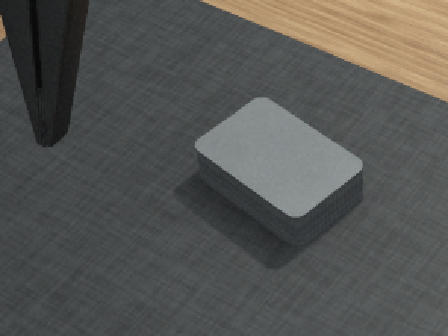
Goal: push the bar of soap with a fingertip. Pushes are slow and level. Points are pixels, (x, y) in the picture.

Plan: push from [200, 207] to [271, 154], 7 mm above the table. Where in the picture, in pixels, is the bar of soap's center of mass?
[279, 170]

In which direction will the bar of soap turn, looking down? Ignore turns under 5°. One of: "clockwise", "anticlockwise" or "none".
clockwise
